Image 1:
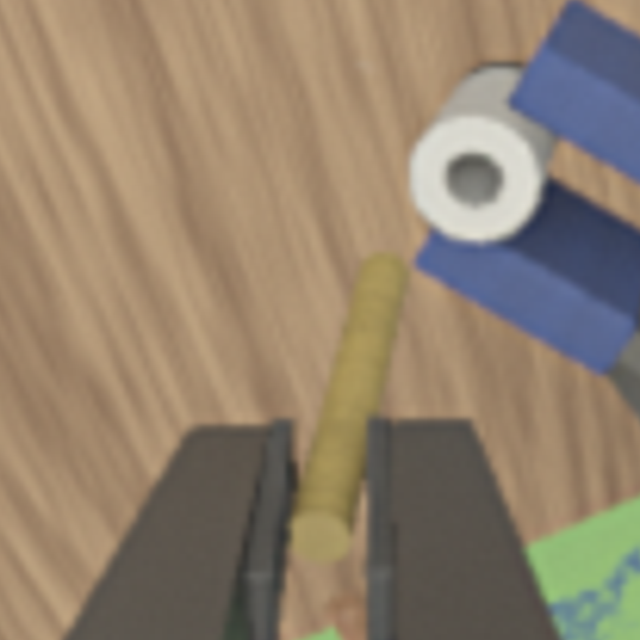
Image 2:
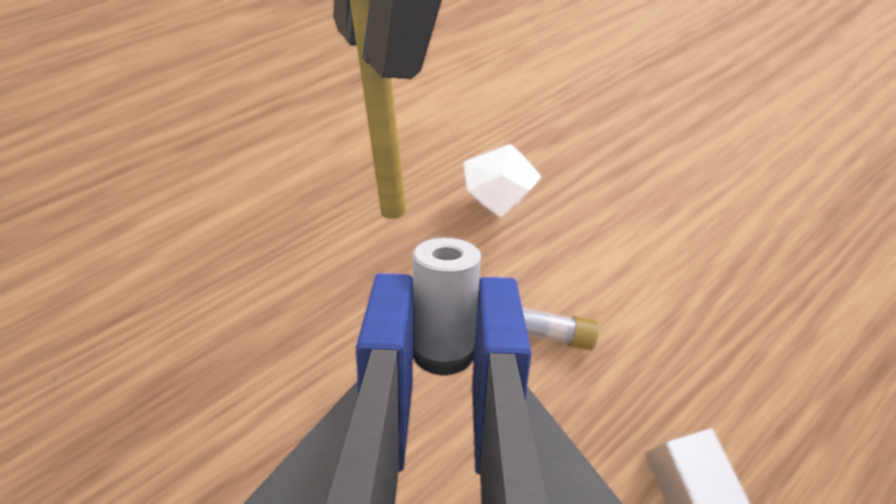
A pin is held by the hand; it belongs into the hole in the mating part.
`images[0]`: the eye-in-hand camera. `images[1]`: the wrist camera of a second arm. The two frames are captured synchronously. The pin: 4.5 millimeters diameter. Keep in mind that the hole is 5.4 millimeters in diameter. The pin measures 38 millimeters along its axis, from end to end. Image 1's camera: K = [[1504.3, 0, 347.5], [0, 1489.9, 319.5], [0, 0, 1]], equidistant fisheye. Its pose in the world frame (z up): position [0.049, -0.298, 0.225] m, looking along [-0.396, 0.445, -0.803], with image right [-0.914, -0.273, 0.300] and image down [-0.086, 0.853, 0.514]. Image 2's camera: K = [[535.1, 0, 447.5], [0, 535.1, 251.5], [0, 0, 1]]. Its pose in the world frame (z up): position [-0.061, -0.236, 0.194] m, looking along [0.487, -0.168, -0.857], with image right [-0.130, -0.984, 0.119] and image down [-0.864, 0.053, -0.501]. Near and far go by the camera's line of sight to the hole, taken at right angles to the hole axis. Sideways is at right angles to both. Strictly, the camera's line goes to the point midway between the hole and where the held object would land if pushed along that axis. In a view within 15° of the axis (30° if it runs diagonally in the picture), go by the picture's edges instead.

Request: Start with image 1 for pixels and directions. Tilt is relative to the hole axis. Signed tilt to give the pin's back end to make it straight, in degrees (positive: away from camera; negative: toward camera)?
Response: -4.7°

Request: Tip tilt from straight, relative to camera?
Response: 4.7° toward the camera.

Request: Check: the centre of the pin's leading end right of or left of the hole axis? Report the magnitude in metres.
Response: 0.003 m left

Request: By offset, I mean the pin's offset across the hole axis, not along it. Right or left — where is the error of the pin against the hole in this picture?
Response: Left

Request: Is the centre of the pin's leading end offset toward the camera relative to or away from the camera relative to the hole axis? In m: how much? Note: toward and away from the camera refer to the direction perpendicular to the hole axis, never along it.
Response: 0.010 m away

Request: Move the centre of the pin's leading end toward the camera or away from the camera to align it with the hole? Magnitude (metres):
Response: 0.010 m toward

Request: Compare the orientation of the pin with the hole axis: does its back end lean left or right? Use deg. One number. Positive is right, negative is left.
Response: 8.1

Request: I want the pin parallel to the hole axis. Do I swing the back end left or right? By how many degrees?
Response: 8.1° left

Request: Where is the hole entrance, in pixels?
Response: (472, 181)

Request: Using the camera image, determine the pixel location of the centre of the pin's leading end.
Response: (384, 273)

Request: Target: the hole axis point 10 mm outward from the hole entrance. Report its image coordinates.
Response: (454, 216)

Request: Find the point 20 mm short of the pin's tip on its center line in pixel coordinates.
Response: (353, 397)

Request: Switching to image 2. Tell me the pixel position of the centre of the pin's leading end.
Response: (393, 212)

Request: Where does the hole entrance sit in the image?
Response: (446, 252)

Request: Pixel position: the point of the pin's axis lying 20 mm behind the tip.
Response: (379, 102)

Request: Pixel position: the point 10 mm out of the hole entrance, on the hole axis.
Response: (448, 199)

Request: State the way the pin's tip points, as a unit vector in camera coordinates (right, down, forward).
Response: [0.05, 0.81, 0.59]

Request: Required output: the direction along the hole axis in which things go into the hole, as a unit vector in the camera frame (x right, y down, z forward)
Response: [-0.03, 0.88, 0.47]

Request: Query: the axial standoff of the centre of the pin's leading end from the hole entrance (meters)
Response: 0.006

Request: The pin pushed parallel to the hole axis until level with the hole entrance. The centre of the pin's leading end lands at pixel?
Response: (394, 243)

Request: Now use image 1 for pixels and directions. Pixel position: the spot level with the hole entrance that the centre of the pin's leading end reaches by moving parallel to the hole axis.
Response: (398, 249)

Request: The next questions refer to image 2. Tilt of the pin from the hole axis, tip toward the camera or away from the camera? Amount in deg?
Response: 8.0° away

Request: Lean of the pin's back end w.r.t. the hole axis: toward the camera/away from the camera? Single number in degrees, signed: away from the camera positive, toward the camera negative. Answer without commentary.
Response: -8.0
